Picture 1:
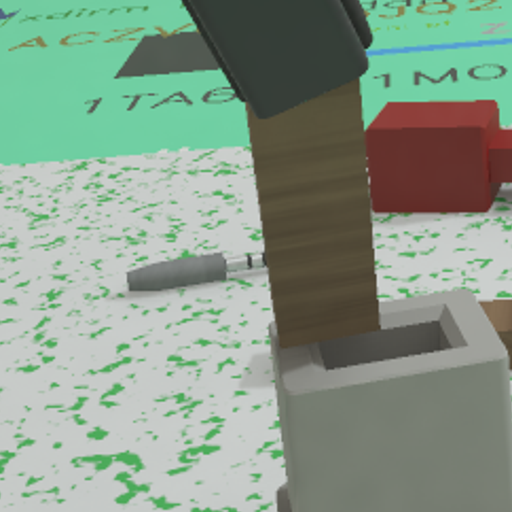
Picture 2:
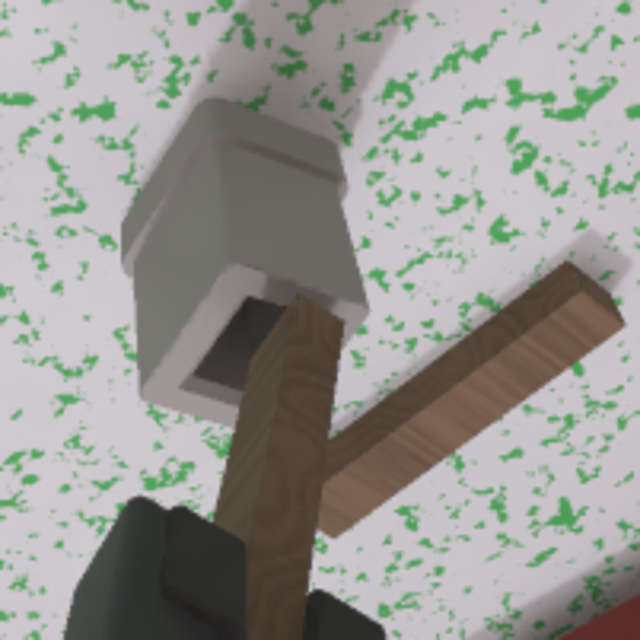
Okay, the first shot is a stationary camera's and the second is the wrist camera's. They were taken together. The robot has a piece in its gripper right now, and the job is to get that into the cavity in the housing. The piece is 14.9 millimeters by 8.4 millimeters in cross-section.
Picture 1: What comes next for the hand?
Swing the piece's tail end 19 degrees away from the camera, pivoting on its leading end. Shift the piece 8.2 mm right and 2.2 mm toward the camera. Then guide it straight in.
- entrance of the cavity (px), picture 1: (383, 336)
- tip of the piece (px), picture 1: (326, 321)
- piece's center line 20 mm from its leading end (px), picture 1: (314, 216)
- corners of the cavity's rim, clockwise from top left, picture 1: (315, 330), (437, 309), (454, 343), (325, 365)
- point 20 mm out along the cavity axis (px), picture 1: (370, 209)
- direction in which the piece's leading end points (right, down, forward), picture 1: [0.03, 0.83, 0.55]
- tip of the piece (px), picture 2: (297, 339)
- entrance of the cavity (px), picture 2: (254, 355)
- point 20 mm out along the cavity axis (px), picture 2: (270, 465)
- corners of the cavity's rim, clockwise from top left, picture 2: (249, 303), (317, 326), (258, 404), (191, 384)
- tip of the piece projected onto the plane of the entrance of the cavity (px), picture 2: (295, 327)
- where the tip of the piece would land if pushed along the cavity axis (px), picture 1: (328, 336)

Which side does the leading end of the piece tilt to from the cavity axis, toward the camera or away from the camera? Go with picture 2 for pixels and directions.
away

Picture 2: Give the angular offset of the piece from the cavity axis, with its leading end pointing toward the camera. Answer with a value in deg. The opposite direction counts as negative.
-13
